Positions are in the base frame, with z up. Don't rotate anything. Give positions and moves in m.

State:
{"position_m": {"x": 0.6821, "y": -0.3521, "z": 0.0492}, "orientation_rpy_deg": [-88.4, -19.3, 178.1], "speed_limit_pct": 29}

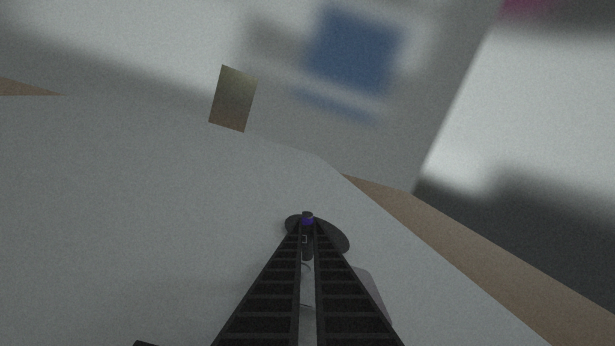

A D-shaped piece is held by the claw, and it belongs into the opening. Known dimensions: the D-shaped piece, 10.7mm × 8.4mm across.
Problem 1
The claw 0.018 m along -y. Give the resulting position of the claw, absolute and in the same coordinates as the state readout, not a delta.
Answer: {"x": 0.6821, "y": -0.3701, "z": 0.0492}
